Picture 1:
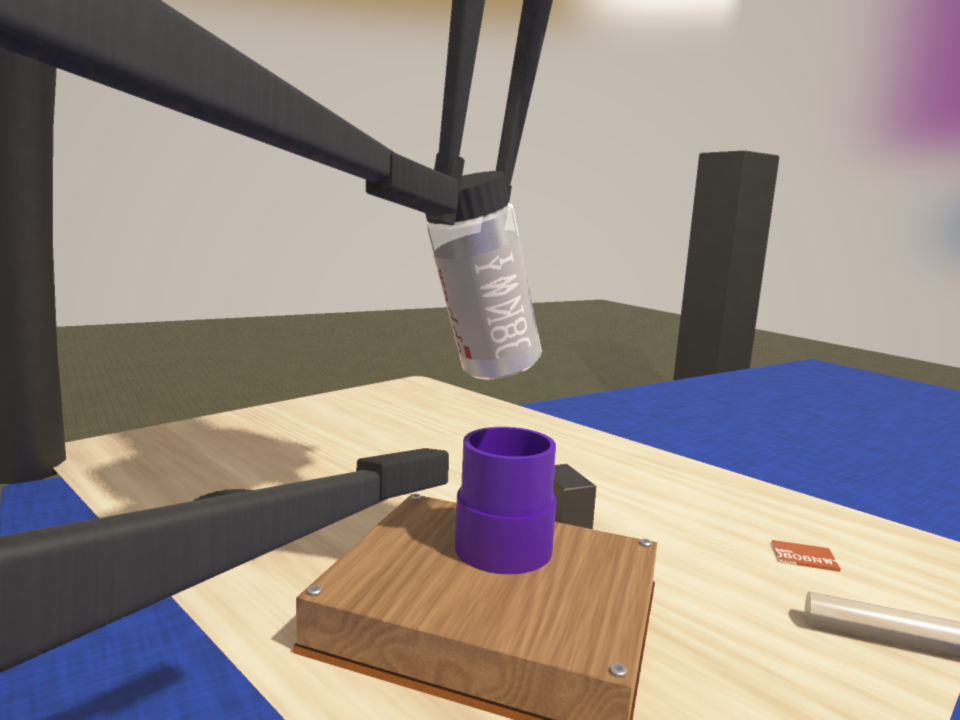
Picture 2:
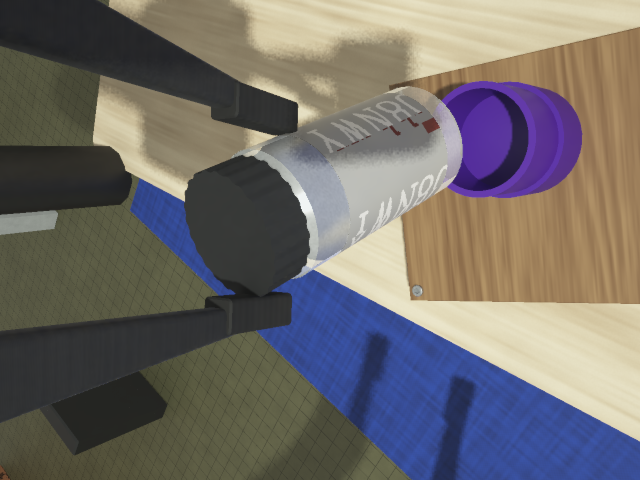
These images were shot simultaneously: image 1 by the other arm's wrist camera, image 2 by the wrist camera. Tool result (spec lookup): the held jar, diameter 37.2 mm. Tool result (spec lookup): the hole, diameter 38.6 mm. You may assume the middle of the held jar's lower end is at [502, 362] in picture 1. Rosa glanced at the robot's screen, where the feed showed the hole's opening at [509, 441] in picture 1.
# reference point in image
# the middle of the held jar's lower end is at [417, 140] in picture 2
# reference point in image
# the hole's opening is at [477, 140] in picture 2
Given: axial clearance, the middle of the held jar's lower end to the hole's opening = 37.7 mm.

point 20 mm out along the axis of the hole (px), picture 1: [511, 400]
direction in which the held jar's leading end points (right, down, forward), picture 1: [0.22, 0.89, 0.41]
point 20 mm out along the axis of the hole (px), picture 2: [455, 139]
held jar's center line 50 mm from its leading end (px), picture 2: [316, 191]
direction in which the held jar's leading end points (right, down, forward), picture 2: [0.68, -0.39, 0.62]
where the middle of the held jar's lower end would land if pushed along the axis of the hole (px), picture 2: [463, 141]
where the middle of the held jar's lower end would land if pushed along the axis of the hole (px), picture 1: [498, 439]

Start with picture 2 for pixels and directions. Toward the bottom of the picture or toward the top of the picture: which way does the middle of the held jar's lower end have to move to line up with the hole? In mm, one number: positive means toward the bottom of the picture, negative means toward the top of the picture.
-0.5

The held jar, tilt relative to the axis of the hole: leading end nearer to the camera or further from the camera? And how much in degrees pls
nearer, 8°

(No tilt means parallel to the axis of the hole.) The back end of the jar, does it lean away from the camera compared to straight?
Yes

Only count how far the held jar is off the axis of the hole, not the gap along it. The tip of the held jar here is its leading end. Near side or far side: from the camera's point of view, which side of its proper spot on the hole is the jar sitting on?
Far side

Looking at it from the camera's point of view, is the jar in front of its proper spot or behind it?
behind
